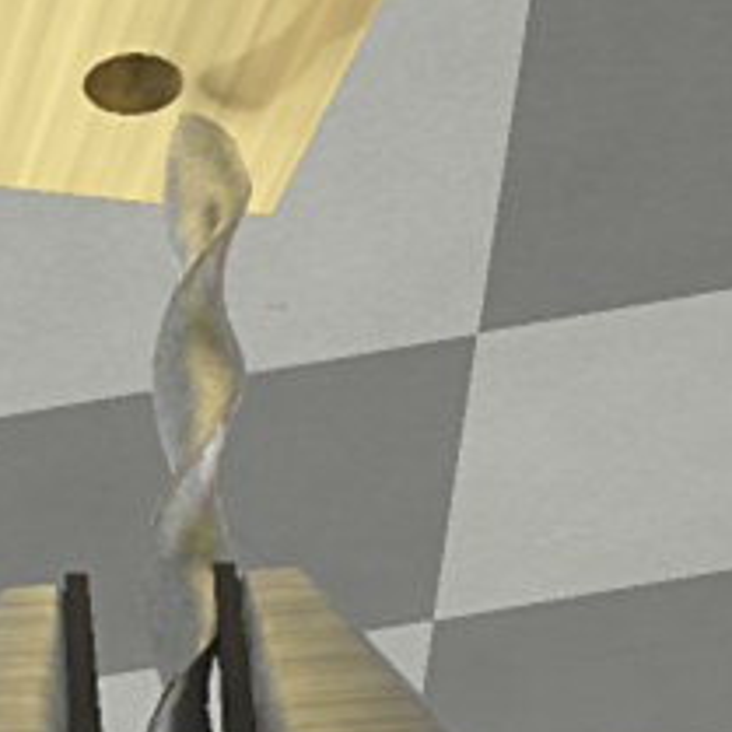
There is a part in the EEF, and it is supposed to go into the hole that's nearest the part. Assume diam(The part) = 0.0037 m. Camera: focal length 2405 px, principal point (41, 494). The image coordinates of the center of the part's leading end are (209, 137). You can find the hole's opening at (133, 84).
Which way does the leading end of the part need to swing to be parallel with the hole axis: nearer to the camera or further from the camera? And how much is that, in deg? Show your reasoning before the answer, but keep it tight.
Leading end at (209, 137)
20 mm back along its center line: (192, 553)
If it were straight, that would be at (237, 572)
The difference has a component of 18.2 px nearer to the camera
At about 11.77 px/mm, that's 18.2 / 11.77 = 1.5 mm
Its rear end leans asin(1.5 / 20) = 4° that way, so its leading end points further from the camera
So: Nearer, 4°

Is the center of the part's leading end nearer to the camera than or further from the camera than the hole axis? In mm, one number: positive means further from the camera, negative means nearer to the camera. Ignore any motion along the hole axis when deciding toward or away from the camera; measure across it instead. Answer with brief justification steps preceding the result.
Leading end at (209, 137), hole at (133, 84)
Gap along the axis ≈ 1.5 mm
Pushed straight in, it lands at (207, 106)
Its miss has a component of 26.9 px further from the camera
Scale that way ≈ 14.76 px/mm
Offset = 26.9 / 14.76 = 1.8 mm
So: +1.8

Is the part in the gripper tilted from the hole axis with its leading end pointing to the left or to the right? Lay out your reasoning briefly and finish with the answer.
Leading end at (209, 137)
20 mm back along its center line: (192, 553)
If it were straight, that would be at (237, 572)
The difference has a component of 44.3 px to the left
At about 26.95 px/mm, that's 44.3 / 26.95 = 1.6 mm
Its rear end leans asin(1.6 / 20) = 5° that way, so its leading end points to the right
So: Right
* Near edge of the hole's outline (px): (131, 53)
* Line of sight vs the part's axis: 50°
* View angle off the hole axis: 53°
